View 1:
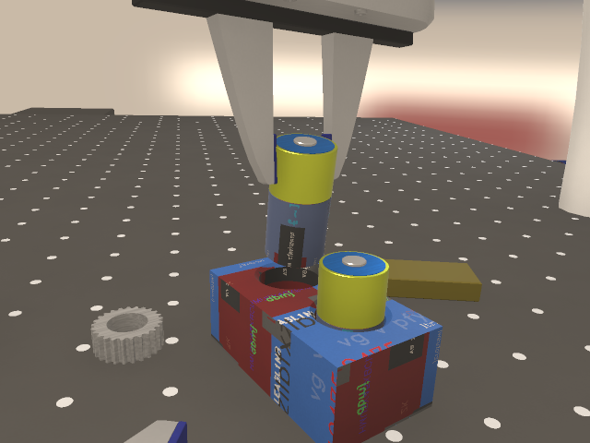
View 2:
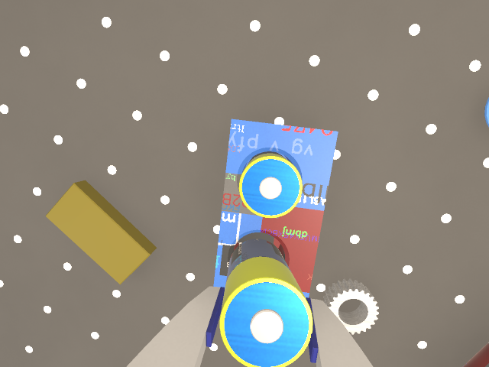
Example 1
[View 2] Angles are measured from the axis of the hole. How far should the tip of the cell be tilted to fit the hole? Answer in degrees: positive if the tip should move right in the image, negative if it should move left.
+4°
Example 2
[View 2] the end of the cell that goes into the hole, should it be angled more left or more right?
right
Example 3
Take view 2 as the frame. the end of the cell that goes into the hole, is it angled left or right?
left
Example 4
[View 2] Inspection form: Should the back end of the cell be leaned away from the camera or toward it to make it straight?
The back end should be leaned 10° away from the camera.
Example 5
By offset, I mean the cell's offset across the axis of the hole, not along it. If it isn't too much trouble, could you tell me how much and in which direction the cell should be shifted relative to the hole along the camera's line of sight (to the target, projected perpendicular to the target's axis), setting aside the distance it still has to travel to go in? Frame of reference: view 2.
1.9 mm away from the camera
